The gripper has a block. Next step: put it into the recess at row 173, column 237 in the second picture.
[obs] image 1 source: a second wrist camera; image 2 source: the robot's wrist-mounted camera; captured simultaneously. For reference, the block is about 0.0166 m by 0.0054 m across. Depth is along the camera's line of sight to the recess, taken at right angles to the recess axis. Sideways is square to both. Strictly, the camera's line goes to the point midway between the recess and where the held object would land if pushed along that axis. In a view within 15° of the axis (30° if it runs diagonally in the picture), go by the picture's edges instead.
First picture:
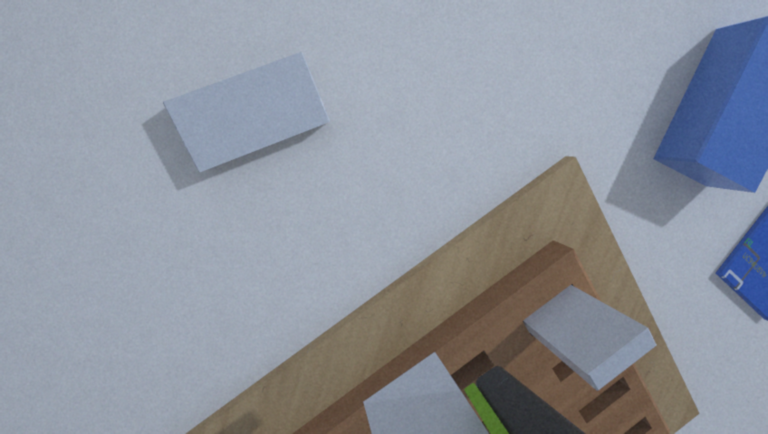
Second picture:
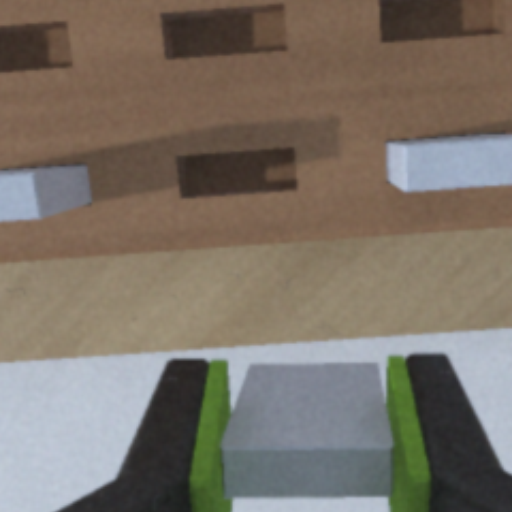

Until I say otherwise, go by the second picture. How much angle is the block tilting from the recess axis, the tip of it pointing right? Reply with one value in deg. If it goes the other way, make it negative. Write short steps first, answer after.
Tip at (314, 382)
30 mm back along its center line: (307, 463)
If it were straight, that would be at (313, 463)
The difference has a component of 5.6 px left
At about 10.1 px/mm, that's 5.6 / 10.1 = 0.6 mm
Its rear end leans asin(0.6 / 30) = 1° that way, so its tip points right
Answer: 1

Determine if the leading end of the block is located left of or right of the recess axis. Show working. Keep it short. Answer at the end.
Tip at (314, 382), recess at (237, 173)
Gap along the axis ≈ 22.1 mm
Pushed straight in, it lands at (314, 344)
Its miss has a component of 75.8 px right
Scale that way ≈ 6.67 px/mm
Offset = 75.8 / 6.67 = 11.4 mm
Answer: right

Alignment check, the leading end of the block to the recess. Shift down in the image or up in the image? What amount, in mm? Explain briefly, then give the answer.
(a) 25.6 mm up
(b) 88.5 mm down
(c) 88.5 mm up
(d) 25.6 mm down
Tip at (314, 382), recess at (237, 173)
Gap along the axis ≈ 22.1 mm
Pushed straight in, it lands at (314, 344)
Its miss has a component of 171.2 px down in the image
Scale that way ≈ 6.69 px/mm
Offset = 171.2 / 6.69 = 25.6 mm
Answer: a

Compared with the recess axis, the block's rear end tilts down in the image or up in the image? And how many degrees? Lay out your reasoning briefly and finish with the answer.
Tip at (314, 382)
30 mm back along its center line: (307, 463)
If it were straight, that would be at (313, 463)
The difference has a component of 0.3 px down in the image
At about 9.48 px/mm, that's 0.3 / 9.48 = 0.0 mm
Its rear end leans asin(0.0 / 30) = 0° that way
Answer: 0°
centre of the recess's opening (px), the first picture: (463, 376)
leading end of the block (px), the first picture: (405, 385)
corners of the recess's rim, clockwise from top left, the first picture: (432, 388), (484, 350), (494, 365), (443, 403)
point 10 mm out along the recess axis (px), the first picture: (480, 401)
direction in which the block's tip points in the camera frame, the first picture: [-0.23, -0.20, 0.95]
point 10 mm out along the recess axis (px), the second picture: (230, 176)
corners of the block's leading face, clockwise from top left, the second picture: (249, 363), (377, 361), (377, 401), (251, 403)
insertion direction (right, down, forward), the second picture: [0.01, -0.29, 0.96]
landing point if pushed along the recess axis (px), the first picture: (382, 330)
